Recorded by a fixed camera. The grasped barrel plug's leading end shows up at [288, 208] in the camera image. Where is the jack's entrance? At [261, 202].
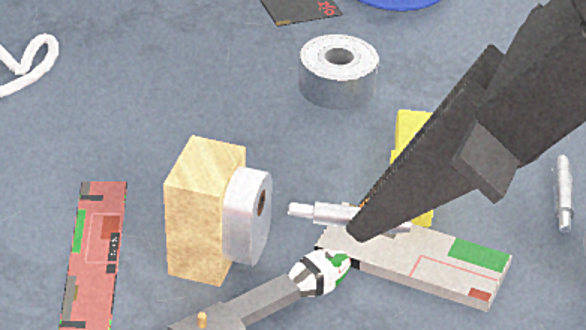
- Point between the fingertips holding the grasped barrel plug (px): [359, 223]
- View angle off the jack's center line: 77°
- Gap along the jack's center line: 11.8 mm
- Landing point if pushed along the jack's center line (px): [262, 203]

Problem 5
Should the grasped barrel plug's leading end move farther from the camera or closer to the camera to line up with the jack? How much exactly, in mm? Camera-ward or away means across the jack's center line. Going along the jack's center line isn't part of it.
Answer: Hard to tell from this view: somewhere between 12.0 mm closer and 0.0 mm. A closer look or another angle would help.

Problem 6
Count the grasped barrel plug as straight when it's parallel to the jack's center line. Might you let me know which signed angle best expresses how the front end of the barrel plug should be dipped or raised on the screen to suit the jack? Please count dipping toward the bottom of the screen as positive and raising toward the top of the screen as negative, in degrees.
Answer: -5°

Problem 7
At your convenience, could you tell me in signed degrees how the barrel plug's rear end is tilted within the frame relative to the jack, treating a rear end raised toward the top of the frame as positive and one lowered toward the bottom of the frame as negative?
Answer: +5°
